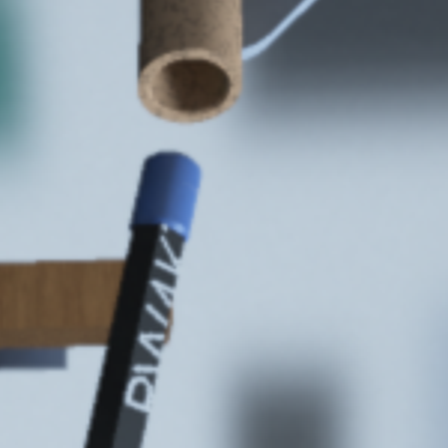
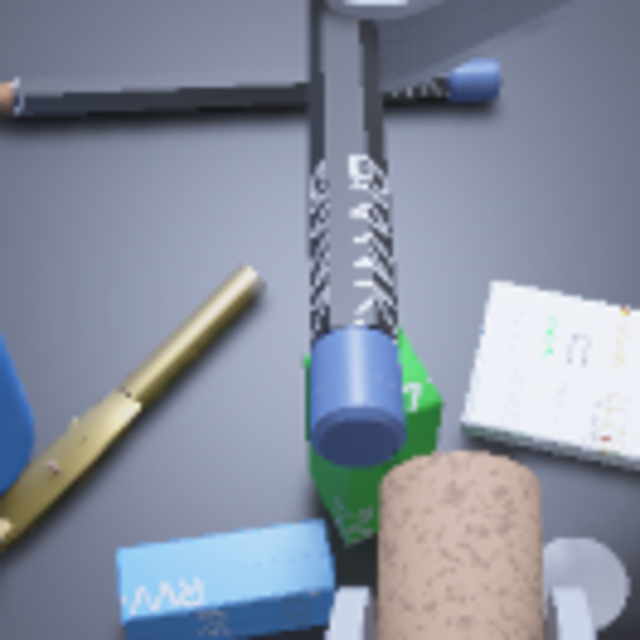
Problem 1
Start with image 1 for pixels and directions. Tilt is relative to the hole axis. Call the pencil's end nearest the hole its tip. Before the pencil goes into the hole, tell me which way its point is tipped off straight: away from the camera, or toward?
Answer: Toward
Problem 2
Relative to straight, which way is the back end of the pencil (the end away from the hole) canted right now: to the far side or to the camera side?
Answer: Far side
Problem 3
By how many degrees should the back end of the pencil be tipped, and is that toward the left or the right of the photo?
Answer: 11°, toward the right.
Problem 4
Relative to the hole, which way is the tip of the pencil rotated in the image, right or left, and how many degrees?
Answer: Right, 11 degrees
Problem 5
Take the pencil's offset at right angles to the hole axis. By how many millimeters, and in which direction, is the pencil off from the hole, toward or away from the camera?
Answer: 11 mm away from the camera
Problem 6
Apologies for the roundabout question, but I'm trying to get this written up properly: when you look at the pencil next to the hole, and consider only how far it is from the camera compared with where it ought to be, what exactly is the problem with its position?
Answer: It's too far from the camera
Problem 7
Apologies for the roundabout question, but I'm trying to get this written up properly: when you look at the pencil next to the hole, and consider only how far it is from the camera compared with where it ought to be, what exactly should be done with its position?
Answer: Move it closer to the camera
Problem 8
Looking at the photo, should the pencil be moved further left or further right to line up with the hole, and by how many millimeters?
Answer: Further right, 3 mm
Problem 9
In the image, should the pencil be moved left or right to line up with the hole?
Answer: Right
